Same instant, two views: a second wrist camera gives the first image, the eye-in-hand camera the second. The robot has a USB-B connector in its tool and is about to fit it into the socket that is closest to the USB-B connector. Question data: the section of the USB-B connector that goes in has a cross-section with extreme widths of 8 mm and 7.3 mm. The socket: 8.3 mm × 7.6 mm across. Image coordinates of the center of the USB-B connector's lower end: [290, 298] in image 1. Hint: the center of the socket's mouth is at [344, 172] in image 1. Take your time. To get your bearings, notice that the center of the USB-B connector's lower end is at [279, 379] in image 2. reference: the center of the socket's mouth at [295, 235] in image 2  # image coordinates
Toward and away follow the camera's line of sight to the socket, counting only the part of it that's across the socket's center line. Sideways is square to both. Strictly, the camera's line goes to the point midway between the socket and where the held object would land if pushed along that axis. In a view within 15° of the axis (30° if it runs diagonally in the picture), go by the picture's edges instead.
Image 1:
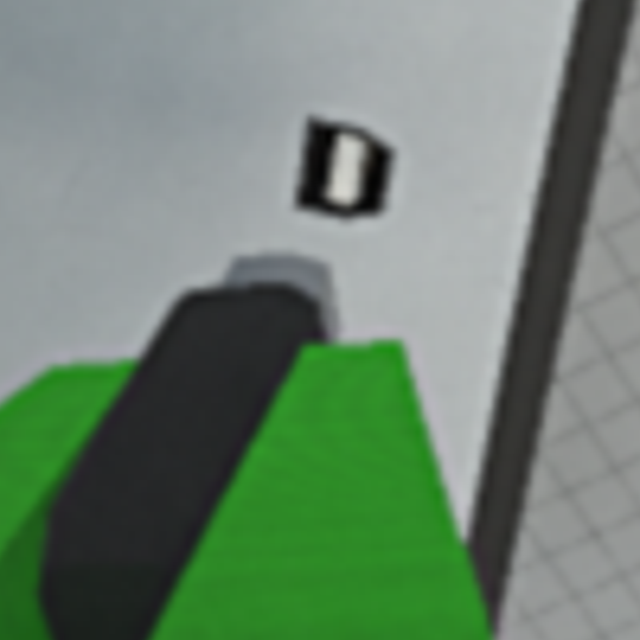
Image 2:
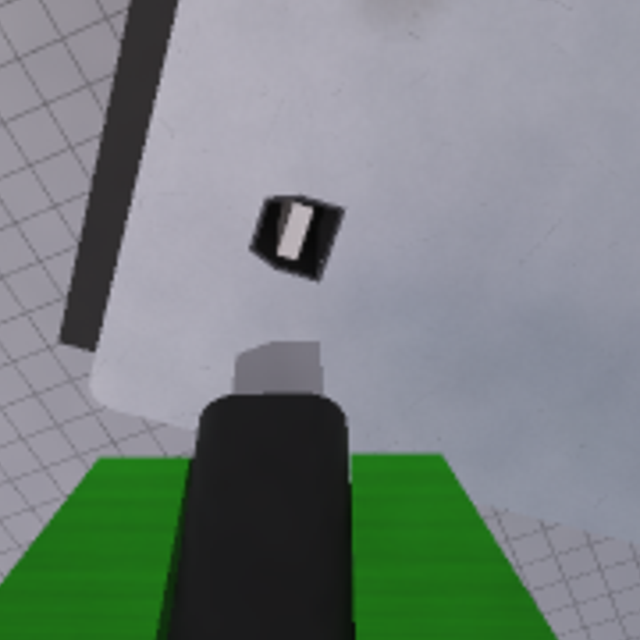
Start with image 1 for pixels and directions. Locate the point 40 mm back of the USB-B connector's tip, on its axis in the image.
[156, 585]

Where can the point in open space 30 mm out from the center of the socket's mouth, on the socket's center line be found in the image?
[278, 310]

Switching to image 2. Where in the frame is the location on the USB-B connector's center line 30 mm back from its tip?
[267, 621]

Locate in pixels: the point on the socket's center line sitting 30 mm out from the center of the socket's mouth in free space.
[286, 389]

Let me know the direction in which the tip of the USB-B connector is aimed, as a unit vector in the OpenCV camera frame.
[-0.02, -0.60, 0.80]

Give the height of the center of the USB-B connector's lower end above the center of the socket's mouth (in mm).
28.2 mm

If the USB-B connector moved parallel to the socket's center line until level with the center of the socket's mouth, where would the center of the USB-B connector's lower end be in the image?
[288, 236]

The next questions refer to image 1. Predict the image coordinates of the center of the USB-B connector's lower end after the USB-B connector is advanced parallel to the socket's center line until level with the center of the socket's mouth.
[351, 170]

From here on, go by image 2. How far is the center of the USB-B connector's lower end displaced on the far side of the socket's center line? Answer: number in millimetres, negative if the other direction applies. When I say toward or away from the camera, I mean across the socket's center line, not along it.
0.2

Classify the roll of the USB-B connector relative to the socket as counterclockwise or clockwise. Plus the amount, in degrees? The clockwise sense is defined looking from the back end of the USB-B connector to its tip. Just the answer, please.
Counterclockwise, 19°

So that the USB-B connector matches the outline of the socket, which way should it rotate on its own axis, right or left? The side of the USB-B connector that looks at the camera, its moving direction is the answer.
Right

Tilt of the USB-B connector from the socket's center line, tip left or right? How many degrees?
0°

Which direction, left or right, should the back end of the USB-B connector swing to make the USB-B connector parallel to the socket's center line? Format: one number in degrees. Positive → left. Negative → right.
0

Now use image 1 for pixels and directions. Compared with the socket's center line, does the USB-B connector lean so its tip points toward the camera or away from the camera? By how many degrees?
0°
